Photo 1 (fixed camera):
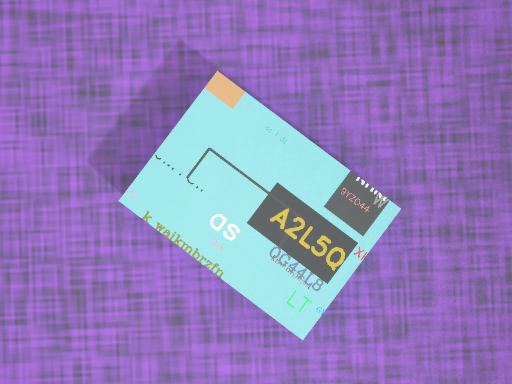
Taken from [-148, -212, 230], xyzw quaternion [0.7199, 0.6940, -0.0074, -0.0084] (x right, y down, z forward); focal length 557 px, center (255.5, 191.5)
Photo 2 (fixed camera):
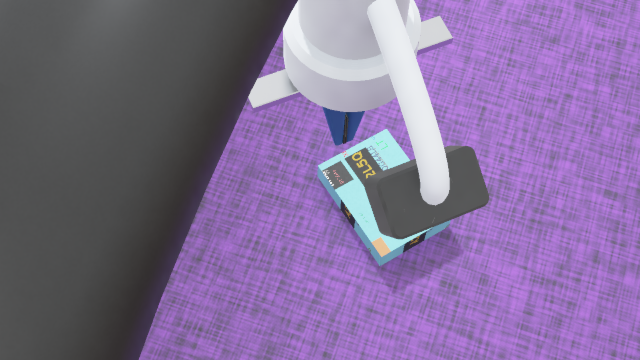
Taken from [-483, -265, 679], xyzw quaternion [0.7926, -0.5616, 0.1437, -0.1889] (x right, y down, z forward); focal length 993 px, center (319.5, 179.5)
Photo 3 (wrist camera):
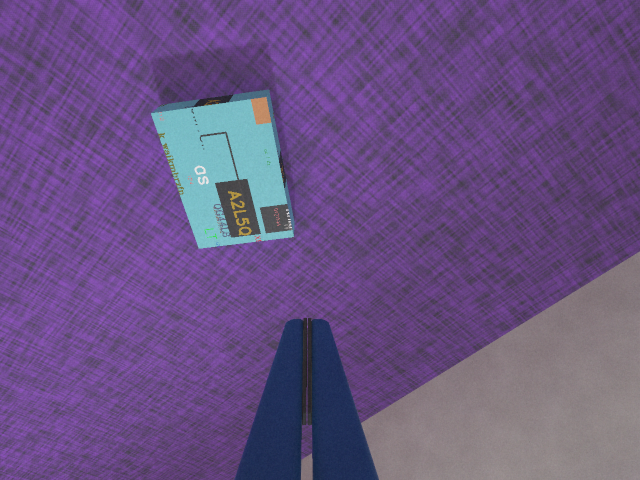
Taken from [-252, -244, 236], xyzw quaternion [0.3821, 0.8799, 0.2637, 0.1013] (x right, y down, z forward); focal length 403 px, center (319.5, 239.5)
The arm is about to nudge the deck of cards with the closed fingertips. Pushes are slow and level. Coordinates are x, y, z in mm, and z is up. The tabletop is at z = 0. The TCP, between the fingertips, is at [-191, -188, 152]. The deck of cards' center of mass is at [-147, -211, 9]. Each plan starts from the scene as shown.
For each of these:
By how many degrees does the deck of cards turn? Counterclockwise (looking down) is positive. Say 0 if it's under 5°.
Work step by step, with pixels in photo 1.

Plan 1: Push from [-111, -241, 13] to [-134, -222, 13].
Center of mass: [259, 204]
Path: [184, 302] to [231, 240]
Looking along the push, its line passes 1 mm left of the center of mass.
That leaves almost no lever to turn it.
Answer: 0

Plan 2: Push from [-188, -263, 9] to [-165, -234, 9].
Center of mass: [259, 204]
Path: [125, 107] to [199, 163]
Looking along the push, its line passes 1 mm right of the center of mass.
That leaves almost no lever to turn it.
Answer: 0

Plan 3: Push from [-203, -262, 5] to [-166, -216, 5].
Center of mass: [259, 204]
Path: [128, 73] to [243, 159]
Looking along the push, its line passes 11 mm left of the center of mass.
Pushing on the left turns it clockwise.
Answer: -11

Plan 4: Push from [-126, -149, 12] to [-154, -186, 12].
Center of mass: [259, 204]
Path: [419, 253] to [321, 186]
Looking along the push, its line passes 20 mm right of the center of mass.
Pushing on the right turns it counterclockwise.
Answer: 13

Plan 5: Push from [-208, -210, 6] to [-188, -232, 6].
Center of mass: [259, 204]
Path: [257, 54] to [201, 106]
Looking along the push, its line passes 45 mm right of the center of mass.
Pushing on the right turns it counterclockwise.
Answer: 17

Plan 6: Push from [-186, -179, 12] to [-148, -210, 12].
Center of mass: [259, 204]
Path: [336, 103] to [260, 203]
The line of the push goes through the center of mass.
That leaves almost no lever to turn it.
Answer: 0
